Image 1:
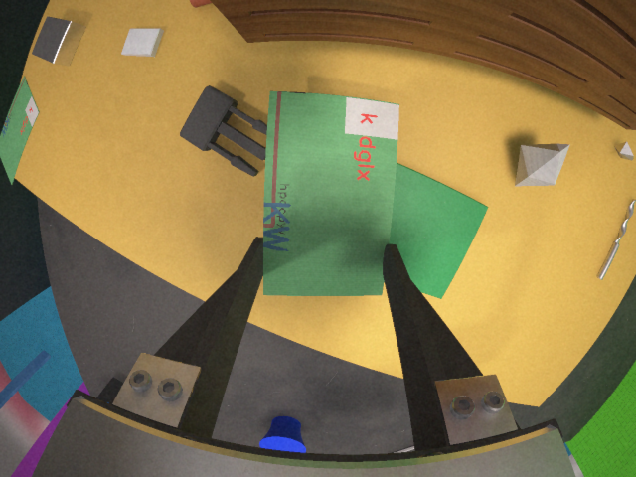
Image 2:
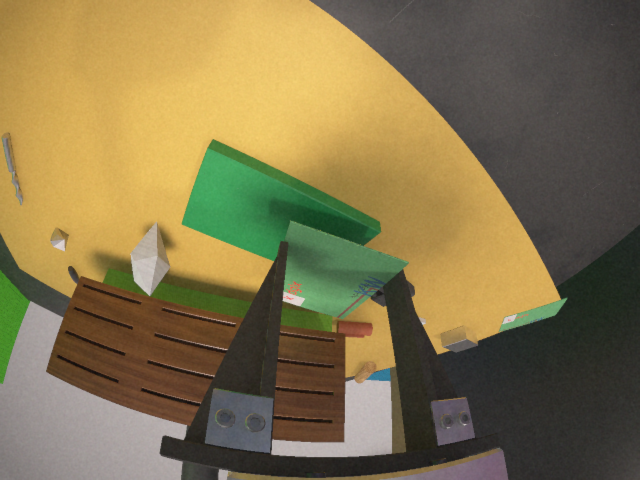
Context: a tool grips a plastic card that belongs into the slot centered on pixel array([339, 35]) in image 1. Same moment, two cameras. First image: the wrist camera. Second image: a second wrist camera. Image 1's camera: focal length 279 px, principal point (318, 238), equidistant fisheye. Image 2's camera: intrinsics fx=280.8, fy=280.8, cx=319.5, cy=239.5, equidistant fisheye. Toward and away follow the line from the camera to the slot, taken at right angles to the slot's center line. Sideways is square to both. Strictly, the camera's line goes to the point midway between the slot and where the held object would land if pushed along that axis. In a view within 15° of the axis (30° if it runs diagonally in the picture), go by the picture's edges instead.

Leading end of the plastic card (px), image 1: (336, 95)
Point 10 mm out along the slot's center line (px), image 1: (338, 58)
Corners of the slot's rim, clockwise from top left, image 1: (264, 34), (413, 42), (411, 44), (265, 36)
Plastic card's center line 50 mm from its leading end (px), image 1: (329, 215)
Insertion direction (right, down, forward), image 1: [0.04, -0.95, -0.32]
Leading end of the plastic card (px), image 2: (305, 307)
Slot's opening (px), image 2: (298, 336)
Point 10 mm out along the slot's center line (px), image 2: (300, 331)
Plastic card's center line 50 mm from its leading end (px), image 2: (327, 278)
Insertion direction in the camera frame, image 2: [-0.27, 0.59, 0.76]
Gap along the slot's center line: 22 mm
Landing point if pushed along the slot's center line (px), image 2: (299, 319)
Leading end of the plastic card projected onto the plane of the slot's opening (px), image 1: (338, 47)

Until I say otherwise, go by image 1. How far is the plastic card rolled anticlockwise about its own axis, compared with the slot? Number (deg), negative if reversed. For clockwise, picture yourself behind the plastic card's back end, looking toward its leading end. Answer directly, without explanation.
-9

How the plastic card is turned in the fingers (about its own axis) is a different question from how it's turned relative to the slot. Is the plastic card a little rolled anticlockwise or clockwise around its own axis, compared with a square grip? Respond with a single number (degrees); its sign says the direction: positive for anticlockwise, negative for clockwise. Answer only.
-9

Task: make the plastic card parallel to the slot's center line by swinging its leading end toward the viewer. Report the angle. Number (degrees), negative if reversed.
5

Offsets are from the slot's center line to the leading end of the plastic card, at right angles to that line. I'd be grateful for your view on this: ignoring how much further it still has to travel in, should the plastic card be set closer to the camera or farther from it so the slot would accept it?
closer

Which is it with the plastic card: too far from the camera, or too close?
Too far from the camera, 13 mm.

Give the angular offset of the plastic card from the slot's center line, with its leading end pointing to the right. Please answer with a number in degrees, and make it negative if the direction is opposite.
0

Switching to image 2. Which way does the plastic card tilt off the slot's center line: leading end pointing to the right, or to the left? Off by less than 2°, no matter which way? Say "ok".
Left
